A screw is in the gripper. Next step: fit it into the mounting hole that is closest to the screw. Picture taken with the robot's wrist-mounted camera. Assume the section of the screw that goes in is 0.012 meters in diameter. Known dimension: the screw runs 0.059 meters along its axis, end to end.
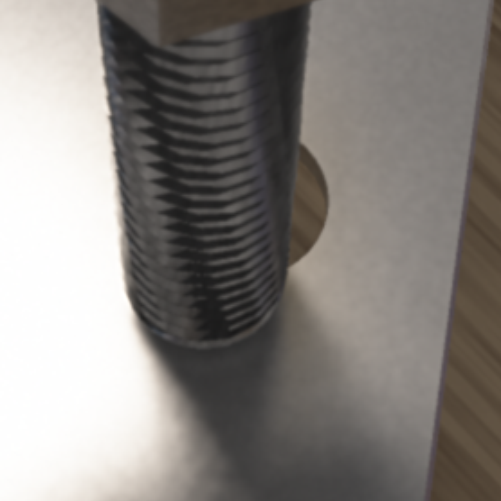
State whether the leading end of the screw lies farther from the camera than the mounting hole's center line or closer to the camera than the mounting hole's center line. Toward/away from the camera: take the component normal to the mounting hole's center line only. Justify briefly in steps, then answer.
Leading end at [203, 273], mounting hole at [240, 198]
Gap along the axis ≈ 1.5 mm
Pushed straight in, it lands at [203, 282]
Its miss has a component of 84.5 px closer to the camera
Scale that way ≈ 12.66 px/mm
Offset = 84.5 / 12.66 = 6.7 mm
=> closer
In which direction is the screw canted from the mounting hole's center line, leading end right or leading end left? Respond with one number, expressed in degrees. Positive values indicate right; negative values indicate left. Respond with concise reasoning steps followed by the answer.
Leading end at [203, 273]
30 mm back along its center line: [203, 64]
If it were straight, that would be at [203, 64]
The difference has a component of 0.0 px right
At about 17.26 px/mm, that's 0.0 / 17.26 = 0.0 mm
Its top leans asin(0.0 / 30) = 0° that way
=> 0
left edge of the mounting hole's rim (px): [152, 196]
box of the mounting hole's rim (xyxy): [152, 120, 328, 280]
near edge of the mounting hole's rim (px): [239, 280]
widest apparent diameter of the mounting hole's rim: 176 px
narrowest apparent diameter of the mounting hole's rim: 159 px
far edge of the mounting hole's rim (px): [241, 120]
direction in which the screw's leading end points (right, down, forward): [0.00, 0.53, 0.85]
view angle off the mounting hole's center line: 26 deg
